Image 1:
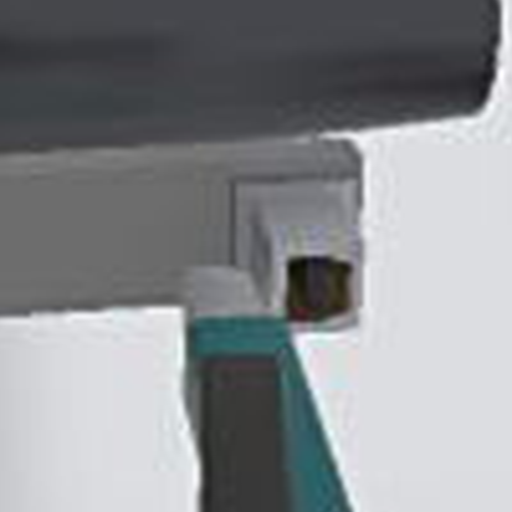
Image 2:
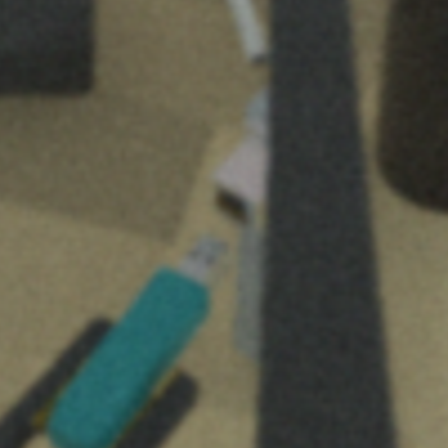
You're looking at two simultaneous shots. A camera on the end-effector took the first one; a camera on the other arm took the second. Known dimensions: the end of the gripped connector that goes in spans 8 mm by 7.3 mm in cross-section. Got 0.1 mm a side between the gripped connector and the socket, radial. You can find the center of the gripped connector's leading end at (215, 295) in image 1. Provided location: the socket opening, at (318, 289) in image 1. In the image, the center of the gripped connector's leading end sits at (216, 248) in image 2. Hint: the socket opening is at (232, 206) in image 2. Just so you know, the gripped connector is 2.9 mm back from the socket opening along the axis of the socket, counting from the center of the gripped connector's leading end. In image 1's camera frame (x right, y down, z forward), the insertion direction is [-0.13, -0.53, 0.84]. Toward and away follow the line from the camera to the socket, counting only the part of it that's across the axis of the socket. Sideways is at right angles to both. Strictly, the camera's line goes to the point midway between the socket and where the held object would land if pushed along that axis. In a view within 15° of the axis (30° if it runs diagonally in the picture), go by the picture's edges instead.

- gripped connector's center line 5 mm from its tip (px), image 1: (223, 321)
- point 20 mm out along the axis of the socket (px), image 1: (360, 374)
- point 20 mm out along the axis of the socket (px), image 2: (167, 270)
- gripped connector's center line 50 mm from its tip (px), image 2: (79, 432)
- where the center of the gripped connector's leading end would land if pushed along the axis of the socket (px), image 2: (225, 239)
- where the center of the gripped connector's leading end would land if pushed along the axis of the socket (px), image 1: (211, 284)
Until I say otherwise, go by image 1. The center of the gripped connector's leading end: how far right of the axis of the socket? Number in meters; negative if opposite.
-0.0107
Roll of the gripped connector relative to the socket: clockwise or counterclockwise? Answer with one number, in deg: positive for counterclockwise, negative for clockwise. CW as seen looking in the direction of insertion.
0
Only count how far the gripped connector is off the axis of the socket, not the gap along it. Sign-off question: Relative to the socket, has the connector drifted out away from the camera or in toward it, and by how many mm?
In toward the camera, 5.9 mm
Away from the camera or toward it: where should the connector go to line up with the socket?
Away from it
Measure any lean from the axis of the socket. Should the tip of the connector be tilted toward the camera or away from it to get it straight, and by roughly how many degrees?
Away from the camera, 7°
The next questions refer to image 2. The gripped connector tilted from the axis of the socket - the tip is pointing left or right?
left
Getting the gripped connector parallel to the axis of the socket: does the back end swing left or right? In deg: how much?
left, 7°
